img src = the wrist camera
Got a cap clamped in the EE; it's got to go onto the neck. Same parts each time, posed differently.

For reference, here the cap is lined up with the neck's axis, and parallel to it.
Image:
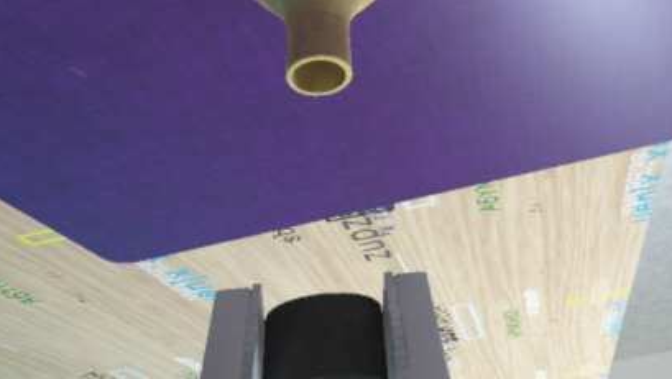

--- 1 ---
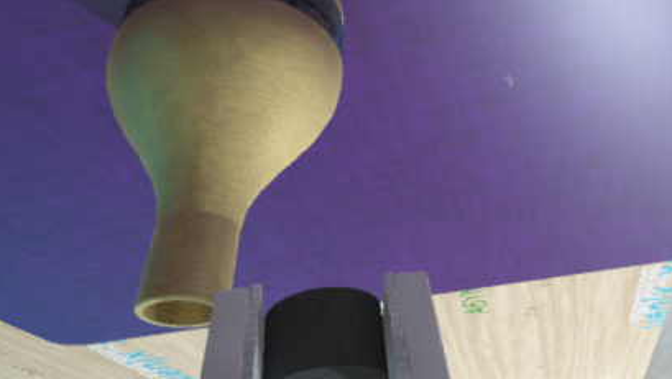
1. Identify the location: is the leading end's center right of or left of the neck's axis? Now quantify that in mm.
25.9 mm right
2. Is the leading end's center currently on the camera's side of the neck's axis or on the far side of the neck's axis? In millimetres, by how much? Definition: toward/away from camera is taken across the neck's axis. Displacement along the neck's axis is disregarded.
5.7 mm to the camera's side
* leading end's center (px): [323, 313]
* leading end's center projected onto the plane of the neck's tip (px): [324, 305]
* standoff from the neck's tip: 1.3 mm
